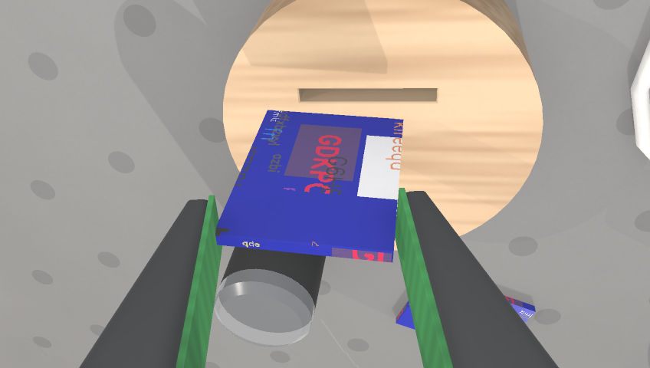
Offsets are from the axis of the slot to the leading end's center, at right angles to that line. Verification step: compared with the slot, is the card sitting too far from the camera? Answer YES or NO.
YES

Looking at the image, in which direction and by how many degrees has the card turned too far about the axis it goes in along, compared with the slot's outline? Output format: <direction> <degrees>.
clockwise 4.2

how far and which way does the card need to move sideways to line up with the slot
4.6 mm right
